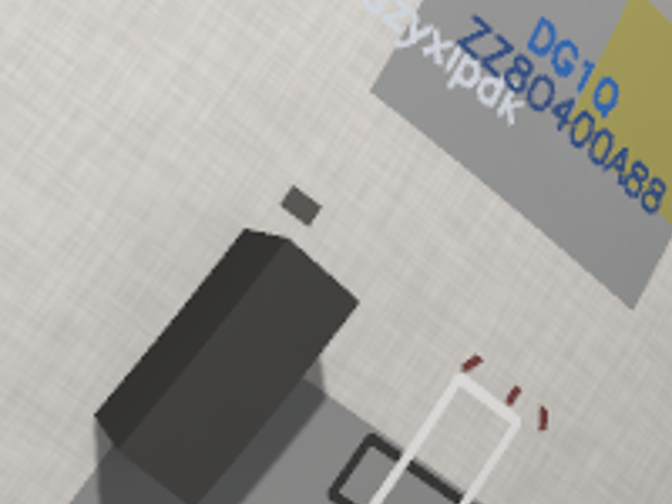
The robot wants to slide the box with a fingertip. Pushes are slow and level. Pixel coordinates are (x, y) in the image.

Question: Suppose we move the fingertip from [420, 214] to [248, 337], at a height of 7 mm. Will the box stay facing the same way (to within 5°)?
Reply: Yes
